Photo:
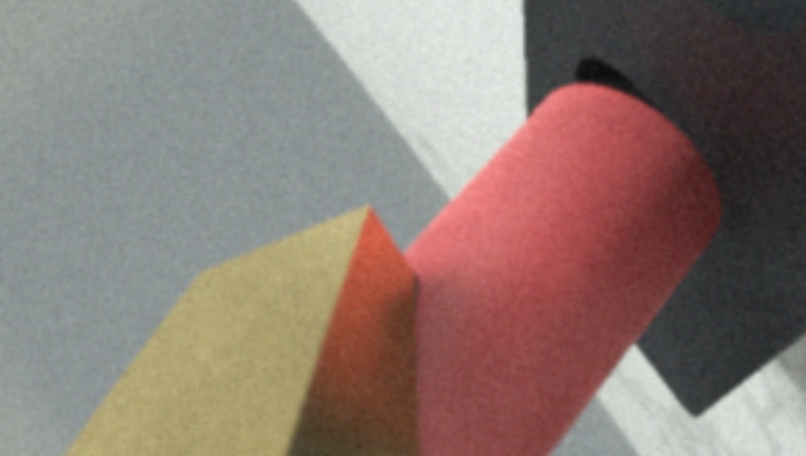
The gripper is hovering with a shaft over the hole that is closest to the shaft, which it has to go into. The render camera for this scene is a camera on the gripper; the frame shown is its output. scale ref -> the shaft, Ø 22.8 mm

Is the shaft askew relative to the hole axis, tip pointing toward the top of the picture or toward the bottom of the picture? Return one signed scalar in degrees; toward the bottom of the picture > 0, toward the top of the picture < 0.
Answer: -12.5

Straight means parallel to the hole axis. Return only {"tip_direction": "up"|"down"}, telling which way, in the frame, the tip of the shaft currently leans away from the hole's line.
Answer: {"tip_direction": "up"}

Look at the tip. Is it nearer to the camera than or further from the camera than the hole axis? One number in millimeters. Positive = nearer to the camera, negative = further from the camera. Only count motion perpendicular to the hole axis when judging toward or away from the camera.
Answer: 4.4

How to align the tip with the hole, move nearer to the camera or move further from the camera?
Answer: Further

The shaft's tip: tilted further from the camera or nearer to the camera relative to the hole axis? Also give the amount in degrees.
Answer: Further, 18.1°
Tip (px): (626, 171)
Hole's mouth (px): (640, 146)
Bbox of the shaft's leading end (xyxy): [538, 85, 721, 250]
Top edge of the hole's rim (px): (578, 61)
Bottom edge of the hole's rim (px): (699, 231)
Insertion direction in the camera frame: [0.81, -0.59, 0.01]
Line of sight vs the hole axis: 71.3°
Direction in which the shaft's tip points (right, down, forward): [0.60, -0.75, 0.29]
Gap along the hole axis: 4.4 mm
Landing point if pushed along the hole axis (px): (658, 149)
